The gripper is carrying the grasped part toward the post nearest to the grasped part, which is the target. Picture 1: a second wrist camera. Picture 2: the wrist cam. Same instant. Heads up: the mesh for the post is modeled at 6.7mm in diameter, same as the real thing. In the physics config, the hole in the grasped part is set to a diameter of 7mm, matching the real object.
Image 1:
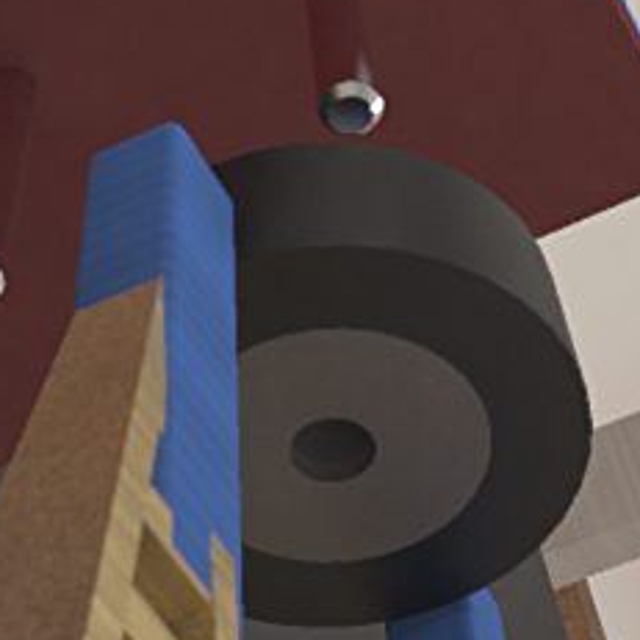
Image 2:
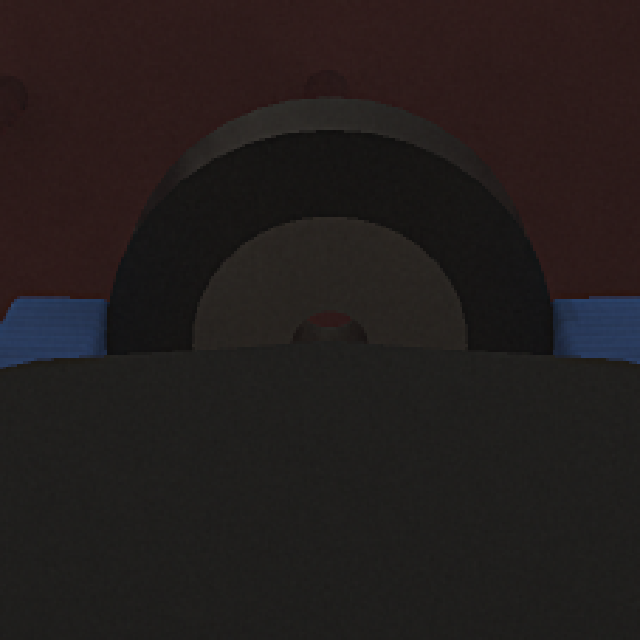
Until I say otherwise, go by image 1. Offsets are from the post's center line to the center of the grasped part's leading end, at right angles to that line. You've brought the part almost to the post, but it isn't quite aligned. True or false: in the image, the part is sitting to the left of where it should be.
True
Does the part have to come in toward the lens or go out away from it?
in
